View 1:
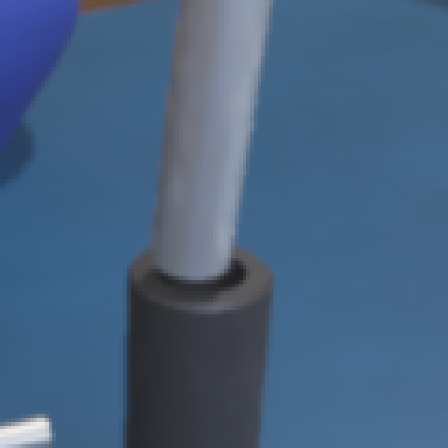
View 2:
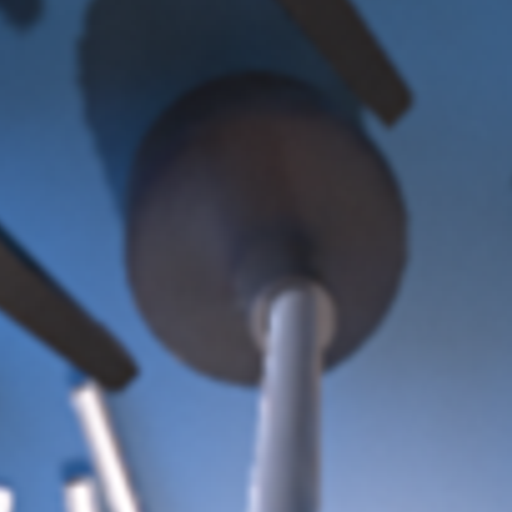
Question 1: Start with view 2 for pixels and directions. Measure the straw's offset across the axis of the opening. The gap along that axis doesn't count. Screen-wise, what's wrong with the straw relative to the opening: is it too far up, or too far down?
It's too far up on the screen.

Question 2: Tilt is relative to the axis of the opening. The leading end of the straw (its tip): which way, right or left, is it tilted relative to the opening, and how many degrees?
Right, 6°

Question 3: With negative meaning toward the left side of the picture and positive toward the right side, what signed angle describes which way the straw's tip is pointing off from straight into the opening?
+6°

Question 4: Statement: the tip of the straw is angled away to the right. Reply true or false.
true
